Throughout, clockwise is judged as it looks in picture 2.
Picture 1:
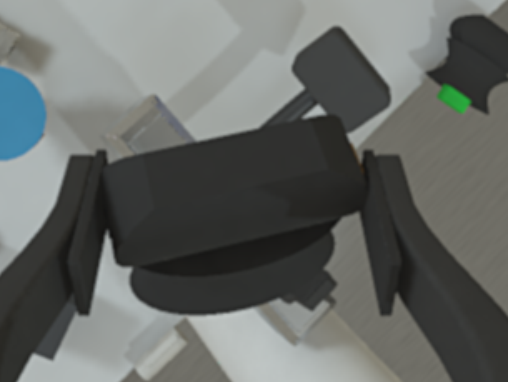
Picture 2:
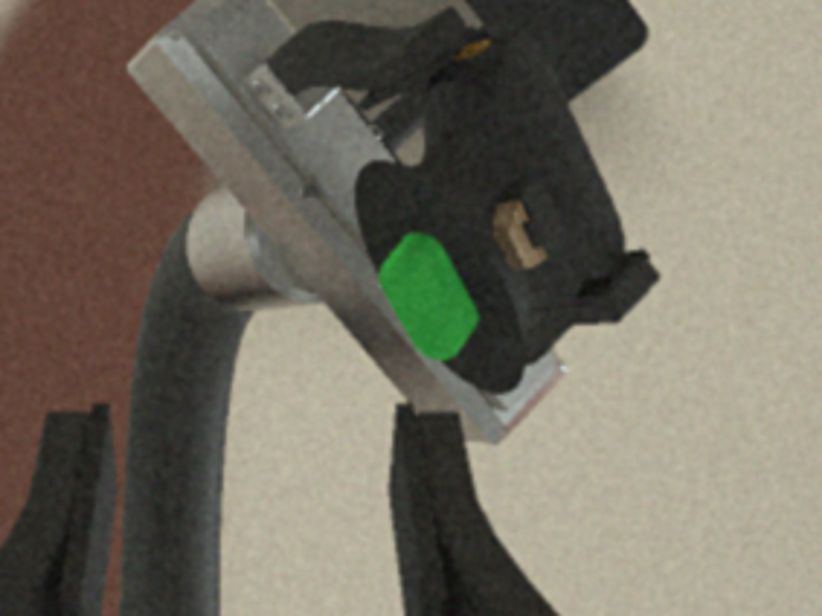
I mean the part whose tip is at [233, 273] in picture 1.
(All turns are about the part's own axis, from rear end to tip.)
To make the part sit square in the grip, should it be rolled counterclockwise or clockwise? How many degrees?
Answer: 14.3° counterclockwise
